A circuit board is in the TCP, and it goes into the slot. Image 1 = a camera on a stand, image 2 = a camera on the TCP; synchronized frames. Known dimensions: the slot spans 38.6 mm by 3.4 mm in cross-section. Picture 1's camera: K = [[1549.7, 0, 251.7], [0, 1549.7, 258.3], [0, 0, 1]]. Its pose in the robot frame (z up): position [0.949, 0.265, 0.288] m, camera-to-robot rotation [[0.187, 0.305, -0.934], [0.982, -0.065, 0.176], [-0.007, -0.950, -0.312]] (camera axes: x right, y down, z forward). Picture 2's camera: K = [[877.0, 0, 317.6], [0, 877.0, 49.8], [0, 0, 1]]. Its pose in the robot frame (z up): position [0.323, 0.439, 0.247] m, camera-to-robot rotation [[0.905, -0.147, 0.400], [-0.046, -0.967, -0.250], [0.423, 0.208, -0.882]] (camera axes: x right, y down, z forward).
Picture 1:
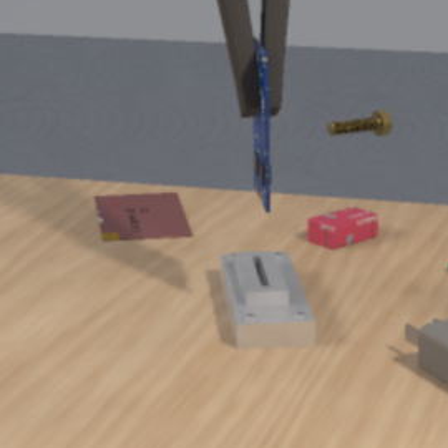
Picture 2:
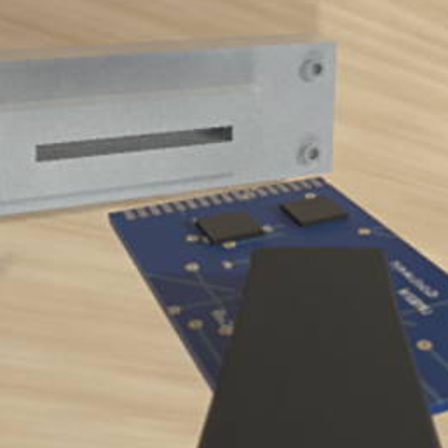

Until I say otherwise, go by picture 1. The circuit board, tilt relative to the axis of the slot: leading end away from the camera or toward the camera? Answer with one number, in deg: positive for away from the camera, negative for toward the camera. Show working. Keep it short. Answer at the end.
If it were straight, the circuit board would be seen about 74° from end-on
It's seen about 73° from end-on
Its tail end leans 74 - 73 = 1° toward the camera, so its leading end points away from the camera
Final answer: 1
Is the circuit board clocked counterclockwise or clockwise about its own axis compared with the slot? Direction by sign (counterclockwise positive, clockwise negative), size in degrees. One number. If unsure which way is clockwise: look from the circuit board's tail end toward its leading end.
2
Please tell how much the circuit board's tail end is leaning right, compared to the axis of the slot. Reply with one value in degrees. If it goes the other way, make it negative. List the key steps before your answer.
Leading end at [261, 199]
50 mm back along its center line: [260, 76]
If it were straight, that would be at [261, 76]
The difference has a component of 0.5 px left
At about 2.56 px/mm, that's 0.5 / 2.56 = 0.2 mm
Its tail end leans asin(0.2 / 50) = 0° that way
Final answer: 0
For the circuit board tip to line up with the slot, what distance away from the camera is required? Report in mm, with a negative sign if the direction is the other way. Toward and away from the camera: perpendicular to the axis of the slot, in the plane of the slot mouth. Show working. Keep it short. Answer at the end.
Picture 1: leading end at [261, 199], slot at [260, 270]
Picture 2: leading end at [219, 197], slot at [138, 143]
Let g be the gap along the axis, d the offset away from picture 1's camera, and s the offset to the right in picture 1
s ≈ 0.7 mm
In picture 1 it looks 28.6 mm out along the axis: 0.95 g + 0.32 d = 28.6
In picture 2 it looks 4.6 mm across the axis (right is positive): -0.75 d + 0.66 s = 4.6
Solving: g = 32.0 mm, d = -5.5 mm
Final answer: 5.5
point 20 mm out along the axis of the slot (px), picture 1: [260, 224]
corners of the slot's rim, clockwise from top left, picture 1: [252, 256], [259, 256], [269, 285], [261, 286]
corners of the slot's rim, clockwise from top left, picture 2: [35, 145], [232, 125], [232, 141], [35, 162]
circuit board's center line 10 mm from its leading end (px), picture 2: [242, 220]
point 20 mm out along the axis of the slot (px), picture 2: [166, 177]
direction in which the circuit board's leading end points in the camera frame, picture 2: [-0.44, -0.21, 0.87]
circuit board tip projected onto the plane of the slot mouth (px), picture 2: [167, 139]
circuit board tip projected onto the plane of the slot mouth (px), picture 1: [262, 275]
